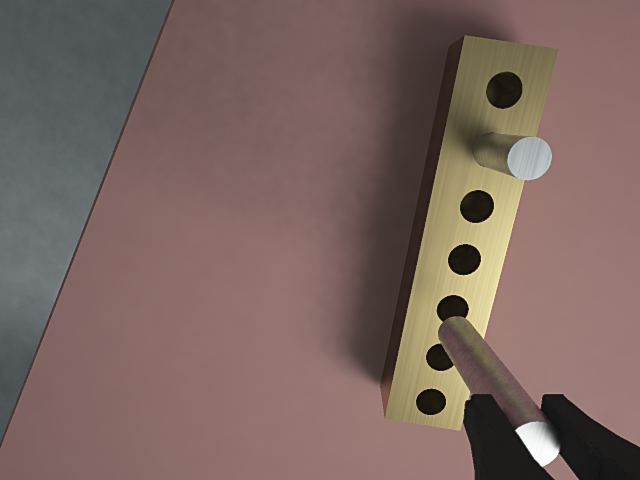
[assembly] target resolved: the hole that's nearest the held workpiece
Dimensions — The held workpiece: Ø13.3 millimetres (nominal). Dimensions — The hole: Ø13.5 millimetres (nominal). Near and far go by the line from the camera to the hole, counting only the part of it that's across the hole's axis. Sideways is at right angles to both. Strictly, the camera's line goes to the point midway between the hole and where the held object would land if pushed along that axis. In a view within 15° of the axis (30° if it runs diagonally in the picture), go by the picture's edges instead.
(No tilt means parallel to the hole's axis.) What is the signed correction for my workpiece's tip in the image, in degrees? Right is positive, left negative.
4°
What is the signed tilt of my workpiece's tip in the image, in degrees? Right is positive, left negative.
-4°
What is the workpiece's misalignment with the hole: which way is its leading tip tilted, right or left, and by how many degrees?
Left, 4 degrees
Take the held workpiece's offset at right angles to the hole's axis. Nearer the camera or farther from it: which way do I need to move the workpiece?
Farther from it.
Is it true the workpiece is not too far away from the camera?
Yes
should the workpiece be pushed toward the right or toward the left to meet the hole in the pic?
toward the right
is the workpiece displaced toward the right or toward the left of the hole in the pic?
toward the left
